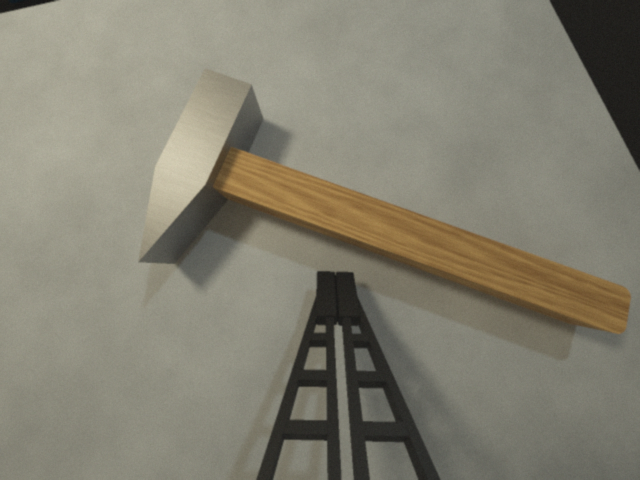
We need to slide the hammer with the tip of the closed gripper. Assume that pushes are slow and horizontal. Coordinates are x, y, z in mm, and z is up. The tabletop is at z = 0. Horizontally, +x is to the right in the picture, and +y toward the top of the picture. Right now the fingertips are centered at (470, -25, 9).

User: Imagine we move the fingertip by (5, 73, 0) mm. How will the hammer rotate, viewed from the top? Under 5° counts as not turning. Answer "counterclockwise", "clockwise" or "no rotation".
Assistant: counterclockwise
